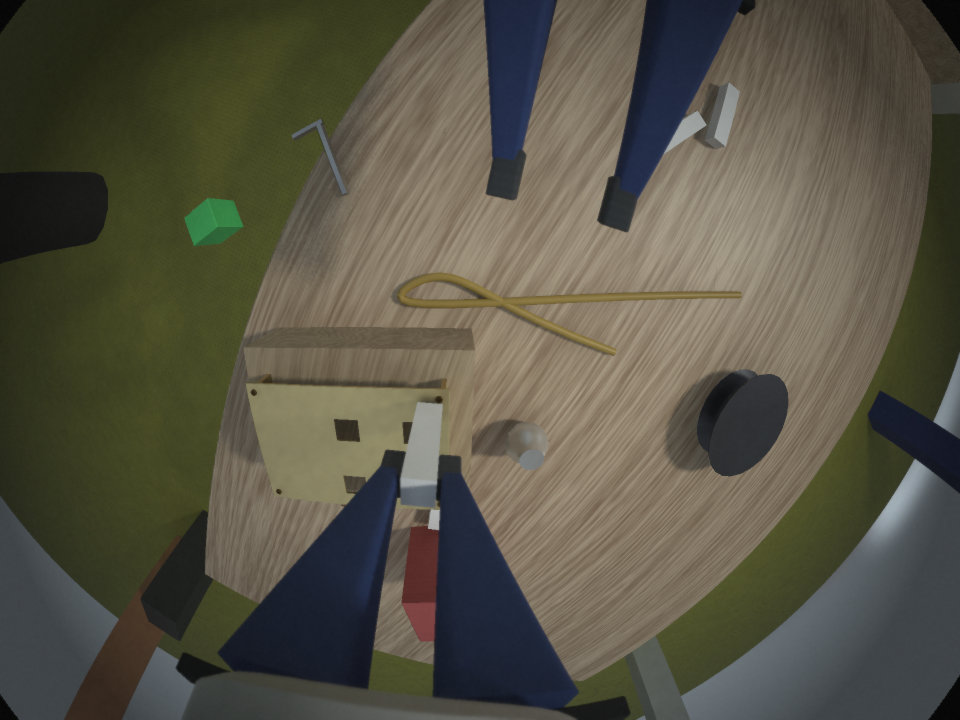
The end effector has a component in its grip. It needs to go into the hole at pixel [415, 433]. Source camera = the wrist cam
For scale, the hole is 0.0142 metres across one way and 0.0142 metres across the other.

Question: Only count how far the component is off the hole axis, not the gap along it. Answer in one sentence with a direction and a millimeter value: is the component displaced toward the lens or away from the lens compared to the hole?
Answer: It is displaced 15.3 mm toward the lens.

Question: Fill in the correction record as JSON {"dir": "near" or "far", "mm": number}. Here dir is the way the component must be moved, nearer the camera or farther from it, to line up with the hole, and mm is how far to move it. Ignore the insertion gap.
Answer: {"dir": "far", "mm": 15.3}

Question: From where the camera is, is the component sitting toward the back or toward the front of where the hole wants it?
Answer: front

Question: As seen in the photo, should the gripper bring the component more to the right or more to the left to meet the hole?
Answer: It should bring it more to the left.
